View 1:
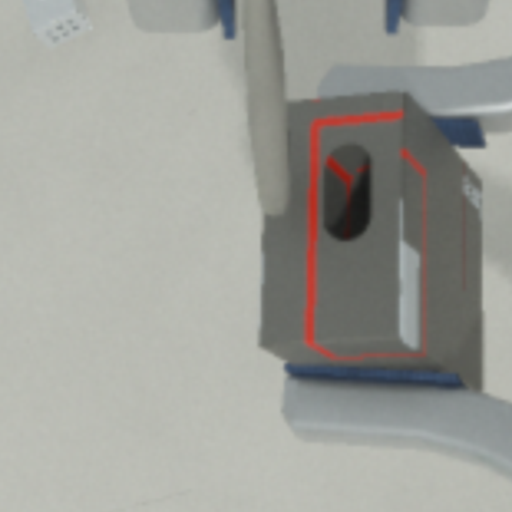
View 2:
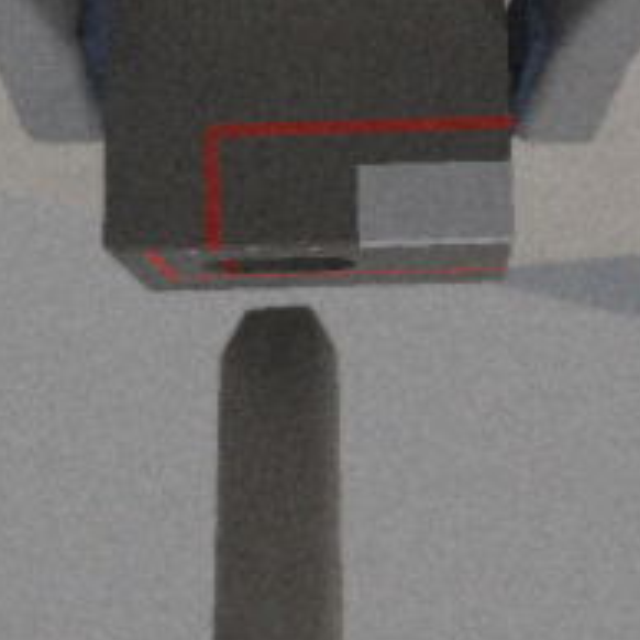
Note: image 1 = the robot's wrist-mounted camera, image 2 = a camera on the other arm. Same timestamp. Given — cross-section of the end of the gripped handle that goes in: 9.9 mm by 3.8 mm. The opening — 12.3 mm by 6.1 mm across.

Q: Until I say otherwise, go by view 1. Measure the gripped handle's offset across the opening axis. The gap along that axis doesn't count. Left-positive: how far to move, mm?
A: -8.4 mm
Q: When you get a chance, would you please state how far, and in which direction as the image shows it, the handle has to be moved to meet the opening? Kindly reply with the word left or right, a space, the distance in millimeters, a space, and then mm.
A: right 8.4 mm
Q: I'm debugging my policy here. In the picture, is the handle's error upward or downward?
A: Upward
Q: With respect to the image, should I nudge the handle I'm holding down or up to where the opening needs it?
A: down
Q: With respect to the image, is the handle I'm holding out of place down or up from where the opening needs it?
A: up
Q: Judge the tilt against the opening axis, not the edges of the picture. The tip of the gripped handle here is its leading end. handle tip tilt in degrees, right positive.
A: -19.4
